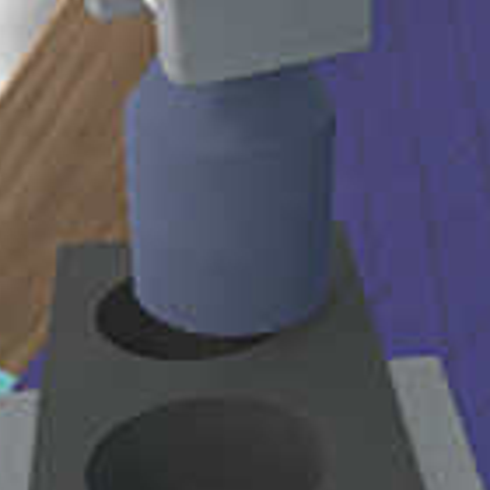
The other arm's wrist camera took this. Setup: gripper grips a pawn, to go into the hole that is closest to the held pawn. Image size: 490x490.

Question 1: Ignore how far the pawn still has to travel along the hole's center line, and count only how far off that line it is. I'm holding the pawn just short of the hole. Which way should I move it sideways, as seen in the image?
Left.
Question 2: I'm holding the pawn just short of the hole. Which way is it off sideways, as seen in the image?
Right.
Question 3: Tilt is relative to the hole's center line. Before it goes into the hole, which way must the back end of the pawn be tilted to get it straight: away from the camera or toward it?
The back end must be tilted 2° away from the camera.
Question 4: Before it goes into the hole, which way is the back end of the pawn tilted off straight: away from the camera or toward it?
The back end is tilted 2° toward the camera.
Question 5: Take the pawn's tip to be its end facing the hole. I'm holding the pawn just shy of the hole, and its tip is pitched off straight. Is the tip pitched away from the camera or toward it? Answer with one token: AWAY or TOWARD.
AWAY
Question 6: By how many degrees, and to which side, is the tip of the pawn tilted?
3° to the left
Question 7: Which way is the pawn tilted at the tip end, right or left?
Left
